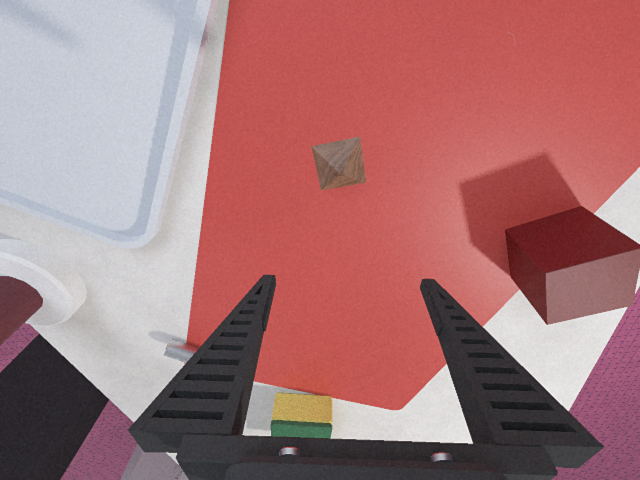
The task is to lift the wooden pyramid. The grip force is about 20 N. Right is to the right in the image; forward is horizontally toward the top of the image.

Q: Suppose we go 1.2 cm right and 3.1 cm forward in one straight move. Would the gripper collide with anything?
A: No
